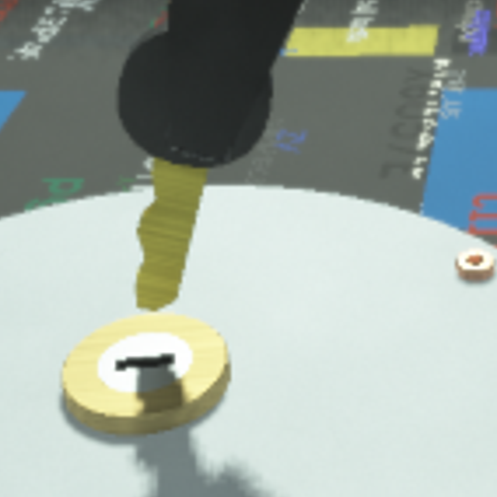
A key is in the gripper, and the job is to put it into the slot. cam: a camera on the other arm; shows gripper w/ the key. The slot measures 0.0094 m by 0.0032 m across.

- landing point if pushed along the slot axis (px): [153, 345]
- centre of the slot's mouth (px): [144, 362]
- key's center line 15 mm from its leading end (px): [164, 227]

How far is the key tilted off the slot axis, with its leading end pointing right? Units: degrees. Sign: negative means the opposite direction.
-18

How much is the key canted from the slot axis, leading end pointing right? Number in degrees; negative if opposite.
-18

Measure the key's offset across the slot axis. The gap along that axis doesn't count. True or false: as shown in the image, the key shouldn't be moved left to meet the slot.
False

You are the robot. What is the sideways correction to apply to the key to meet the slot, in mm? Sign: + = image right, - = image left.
-2 mm

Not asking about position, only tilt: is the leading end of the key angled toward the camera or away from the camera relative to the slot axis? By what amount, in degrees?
4° away
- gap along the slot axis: 8 mm
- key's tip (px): [146, 305]

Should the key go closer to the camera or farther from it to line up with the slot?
Closer
